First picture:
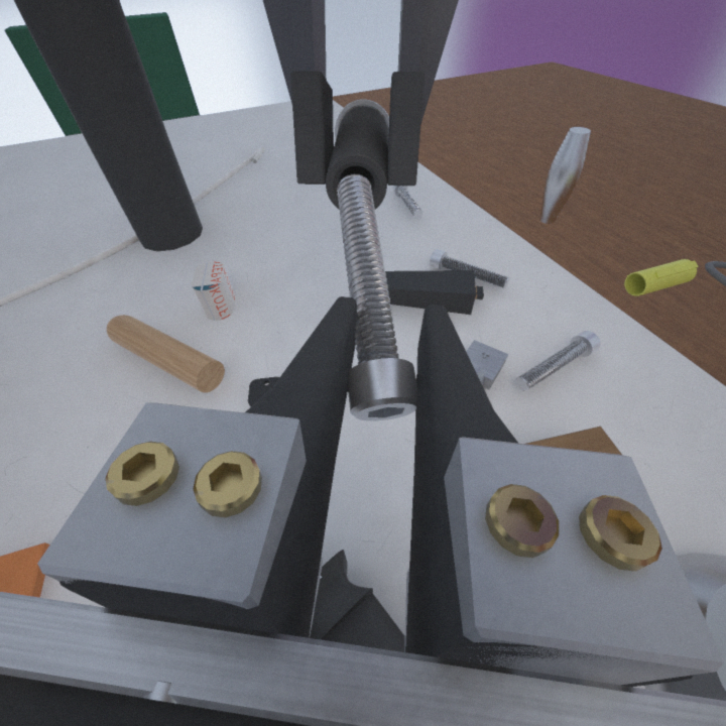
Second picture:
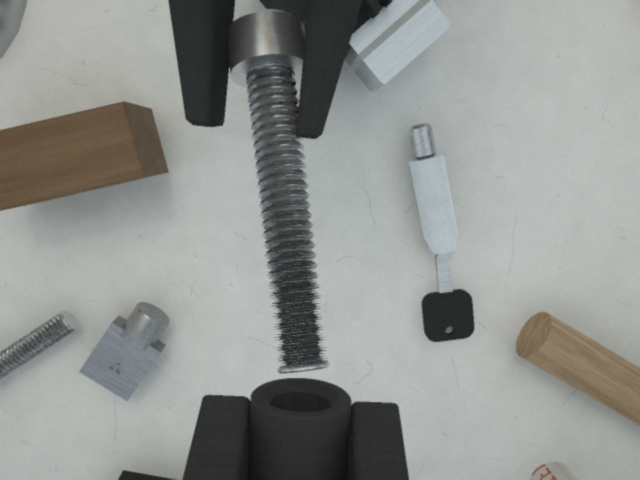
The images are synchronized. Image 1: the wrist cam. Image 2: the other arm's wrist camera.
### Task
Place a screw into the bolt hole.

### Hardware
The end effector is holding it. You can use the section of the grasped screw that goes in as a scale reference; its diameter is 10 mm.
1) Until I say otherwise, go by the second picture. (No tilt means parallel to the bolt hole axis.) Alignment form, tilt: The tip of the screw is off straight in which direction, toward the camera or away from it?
The tip is off straight by 16° toward the camera.
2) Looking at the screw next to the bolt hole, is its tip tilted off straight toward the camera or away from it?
Its tip is tilted off toward the camera.
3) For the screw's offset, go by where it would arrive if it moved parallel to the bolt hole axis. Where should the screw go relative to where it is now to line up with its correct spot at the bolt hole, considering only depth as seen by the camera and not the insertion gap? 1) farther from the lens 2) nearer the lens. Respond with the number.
1
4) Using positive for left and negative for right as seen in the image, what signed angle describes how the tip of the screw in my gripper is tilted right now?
-9°
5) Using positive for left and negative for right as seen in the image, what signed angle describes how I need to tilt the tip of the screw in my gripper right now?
9°
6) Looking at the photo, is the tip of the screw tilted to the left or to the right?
To the right.
